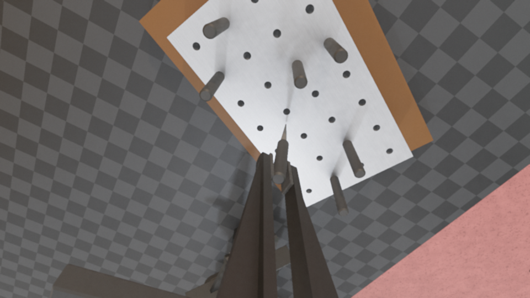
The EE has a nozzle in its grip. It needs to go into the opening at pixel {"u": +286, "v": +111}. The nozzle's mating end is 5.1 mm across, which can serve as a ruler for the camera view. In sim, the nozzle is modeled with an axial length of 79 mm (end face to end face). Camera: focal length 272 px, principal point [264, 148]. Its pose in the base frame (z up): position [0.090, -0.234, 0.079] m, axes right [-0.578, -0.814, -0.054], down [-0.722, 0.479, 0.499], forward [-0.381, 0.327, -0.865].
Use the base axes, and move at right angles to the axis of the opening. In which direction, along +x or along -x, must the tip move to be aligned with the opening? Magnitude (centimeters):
0.8 cm +x
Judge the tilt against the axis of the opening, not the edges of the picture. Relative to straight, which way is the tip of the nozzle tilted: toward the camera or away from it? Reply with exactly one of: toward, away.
away
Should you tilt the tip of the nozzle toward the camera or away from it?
toward
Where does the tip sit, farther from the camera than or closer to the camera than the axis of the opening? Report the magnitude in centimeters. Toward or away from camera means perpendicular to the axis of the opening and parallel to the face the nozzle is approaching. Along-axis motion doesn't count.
1.0 cm farther
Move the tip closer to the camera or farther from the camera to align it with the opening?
Closer
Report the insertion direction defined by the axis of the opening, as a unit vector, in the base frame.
[0.00, 0.00, -1.00]
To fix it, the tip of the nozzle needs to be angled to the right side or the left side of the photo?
It needs to be angled to the left side.
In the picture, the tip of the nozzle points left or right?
right
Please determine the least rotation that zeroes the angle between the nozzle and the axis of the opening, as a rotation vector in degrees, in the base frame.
[2, -4, 0]
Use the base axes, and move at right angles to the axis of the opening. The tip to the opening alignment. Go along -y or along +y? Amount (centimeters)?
0.6 cm -y
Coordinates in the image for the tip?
[285, 124]
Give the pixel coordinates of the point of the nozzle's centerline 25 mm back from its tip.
[284, 137]
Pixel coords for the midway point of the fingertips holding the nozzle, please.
[276, 162]
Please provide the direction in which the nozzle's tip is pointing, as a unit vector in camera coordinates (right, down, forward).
[0.12, -0.45, 0.88]
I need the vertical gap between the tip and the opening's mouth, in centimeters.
0.2
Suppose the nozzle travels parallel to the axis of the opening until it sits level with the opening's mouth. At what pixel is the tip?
[285, 123]
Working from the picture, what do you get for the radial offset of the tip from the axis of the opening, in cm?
1.0
